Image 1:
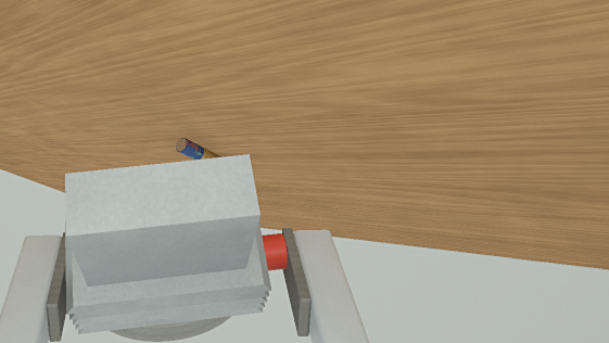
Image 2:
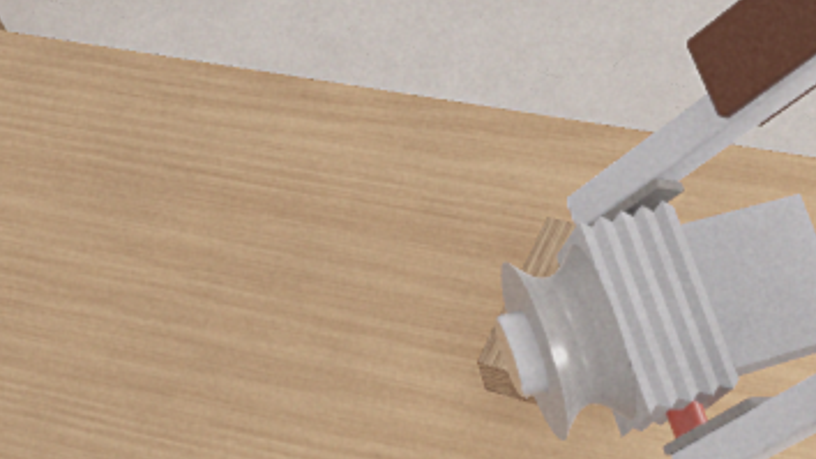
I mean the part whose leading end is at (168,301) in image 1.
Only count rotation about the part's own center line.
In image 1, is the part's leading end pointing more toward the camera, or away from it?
away
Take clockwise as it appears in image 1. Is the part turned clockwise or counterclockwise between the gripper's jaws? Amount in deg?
counterclockwise, 5°
